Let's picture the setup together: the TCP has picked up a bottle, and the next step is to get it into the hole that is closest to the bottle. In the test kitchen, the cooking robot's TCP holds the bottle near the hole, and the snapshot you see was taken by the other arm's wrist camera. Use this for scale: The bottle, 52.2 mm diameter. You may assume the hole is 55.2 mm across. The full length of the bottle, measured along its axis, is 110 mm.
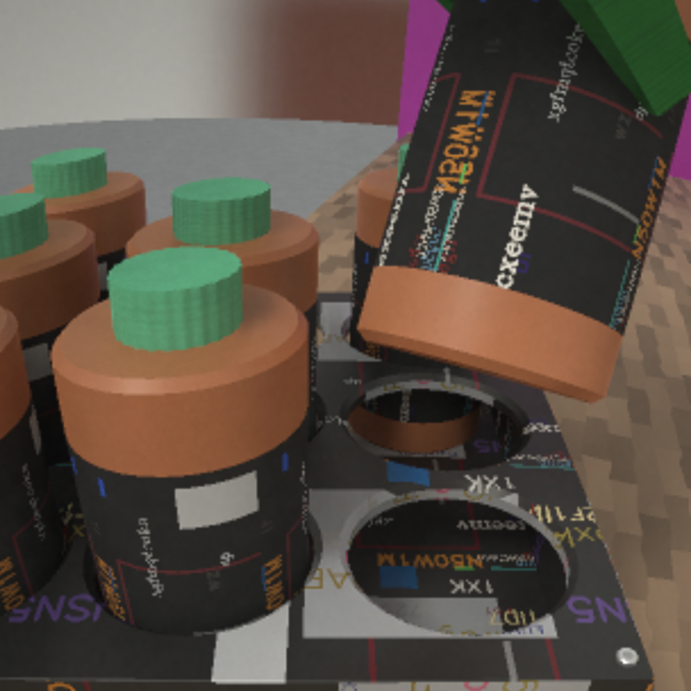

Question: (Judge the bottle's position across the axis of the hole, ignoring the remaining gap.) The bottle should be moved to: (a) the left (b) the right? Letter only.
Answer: b

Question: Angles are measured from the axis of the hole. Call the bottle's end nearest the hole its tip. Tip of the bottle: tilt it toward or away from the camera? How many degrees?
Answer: Away, 27°

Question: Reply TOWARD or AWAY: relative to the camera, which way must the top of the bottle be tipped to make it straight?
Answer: TOWARD

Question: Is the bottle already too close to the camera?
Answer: Yes

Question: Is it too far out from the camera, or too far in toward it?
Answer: Too far in toward the camera, 3 mm.

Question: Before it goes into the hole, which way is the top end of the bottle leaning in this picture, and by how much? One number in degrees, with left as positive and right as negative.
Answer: -7°

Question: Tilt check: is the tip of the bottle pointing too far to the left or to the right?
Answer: left

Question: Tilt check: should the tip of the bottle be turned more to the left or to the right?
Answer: right
